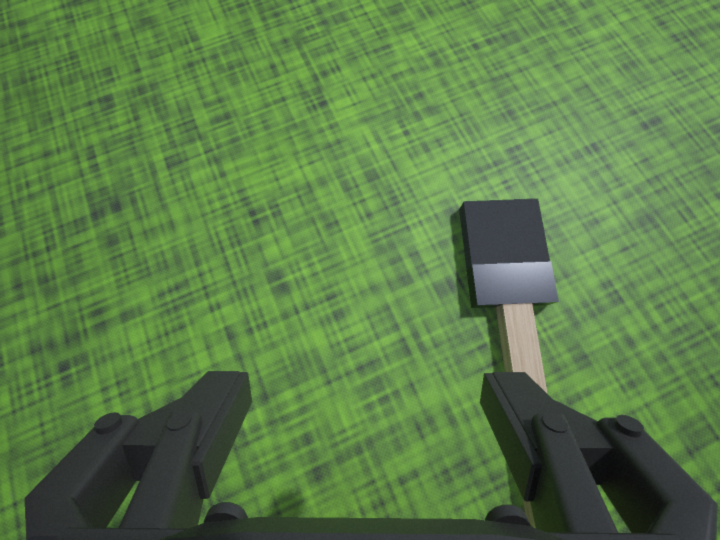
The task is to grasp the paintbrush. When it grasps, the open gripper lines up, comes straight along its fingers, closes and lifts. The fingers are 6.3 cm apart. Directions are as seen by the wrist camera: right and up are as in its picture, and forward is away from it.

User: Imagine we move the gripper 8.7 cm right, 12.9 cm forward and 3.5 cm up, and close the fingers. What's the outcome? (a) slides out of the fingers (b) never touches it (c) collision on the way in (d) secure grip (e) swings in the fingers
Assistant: c

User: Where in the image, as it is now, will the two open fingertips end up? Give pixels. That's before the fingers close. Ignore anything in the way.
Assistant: [445, 266] and [541, 265]

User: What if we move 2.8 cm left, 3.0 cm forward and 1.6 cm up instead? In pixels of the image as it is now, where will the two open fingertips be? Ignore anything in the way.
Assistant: [201, 313] and [374, 313]

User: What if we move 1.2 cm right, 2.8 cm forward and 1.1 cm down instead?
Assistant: [309, 390] and [485, 391]

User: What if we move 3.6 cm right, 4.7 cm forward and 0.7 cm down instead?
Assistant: [375, 363] and [528, 364]

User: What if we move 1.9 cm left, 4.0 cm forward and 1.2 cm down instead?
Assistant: [236, 381] and [396, 382]

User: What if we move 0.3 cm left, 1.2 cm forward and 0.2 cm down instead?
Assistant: [255, 378] and [458, 378]

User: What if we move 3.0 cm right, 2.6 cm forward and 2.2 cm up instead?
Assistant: [360, 299] and [540, 299]

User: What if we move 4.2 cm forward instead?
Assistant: [284, 350] and [443, 350]

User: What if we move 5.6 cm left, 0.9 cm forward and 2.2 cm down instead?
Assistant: [74, 450] and [282, 451]
